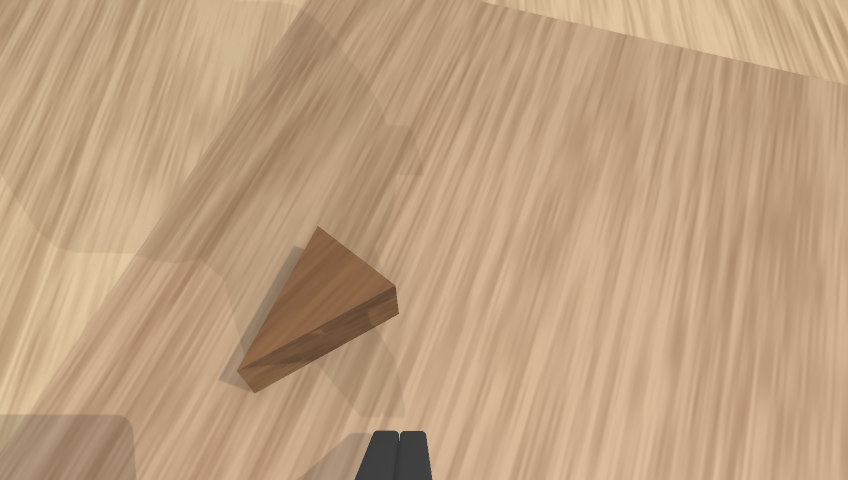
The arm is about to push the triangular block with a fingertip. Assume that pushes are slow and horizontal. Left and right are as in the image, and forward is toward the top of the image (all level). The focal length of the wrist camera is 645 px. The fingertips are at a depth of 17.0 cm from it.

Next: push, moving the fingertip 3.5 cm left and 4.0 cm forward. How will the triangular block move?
It slides, and turns clockwise by about 45° (seen from above).

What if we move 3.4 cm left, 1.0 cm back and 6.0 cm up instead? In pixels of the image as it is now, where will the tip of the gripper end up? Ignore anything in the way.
(190, 431)
